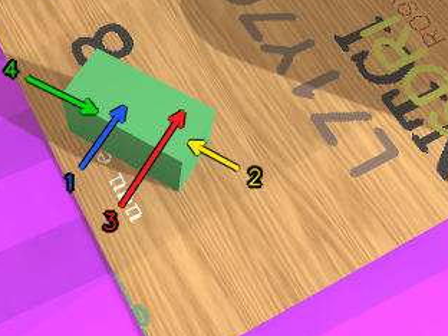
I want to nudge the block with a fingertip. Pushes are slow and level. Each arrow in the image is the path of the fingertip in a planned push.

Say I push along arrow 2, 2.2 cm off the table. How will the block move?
It slides along with almost no turn.
